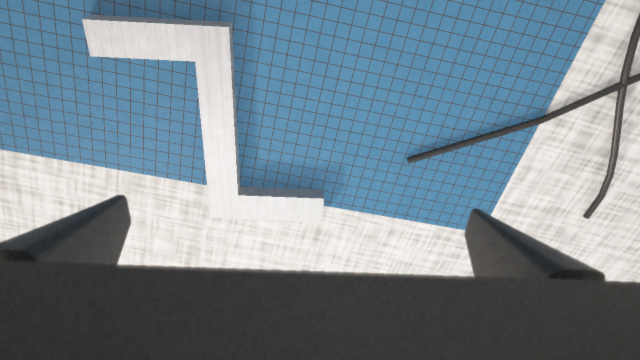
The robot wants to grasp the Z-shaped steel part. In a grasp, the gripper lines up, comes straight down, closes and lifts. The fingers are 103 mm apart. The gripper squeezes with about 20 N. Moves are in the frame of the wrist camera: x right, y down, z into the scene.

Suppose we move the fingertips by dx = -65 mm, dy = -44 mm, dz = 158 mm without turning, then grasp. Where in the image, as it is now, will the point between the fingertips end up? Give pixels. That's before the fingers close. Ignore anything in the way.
[211, 129]

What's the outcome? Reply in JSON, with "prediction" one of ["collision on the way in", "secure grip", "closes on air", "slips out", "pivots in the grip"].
{"prediction": "secure grip"}
